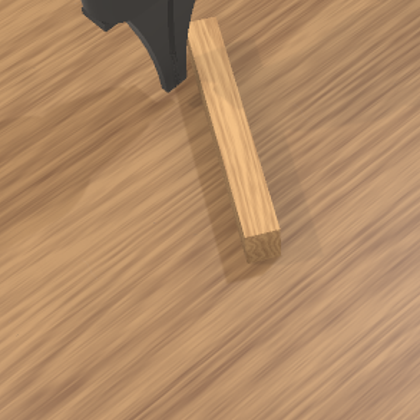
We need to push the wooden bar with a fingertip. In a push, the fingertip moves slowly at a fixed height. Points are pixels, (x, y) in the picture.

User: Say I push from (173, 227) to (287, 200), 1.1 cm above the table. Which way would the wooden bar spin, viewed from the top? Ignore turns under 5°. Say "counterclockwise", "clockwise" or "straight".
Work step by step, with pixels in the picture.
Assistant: In the picture, it goes mostly right.
The center of mass is at (230, 135). Projected to the push's height, it's at (231, 139).
The push's line passes below the center of mass.
Pushing right, below the center of mass, turns it counterclockwise.
Answer: counterclockwise
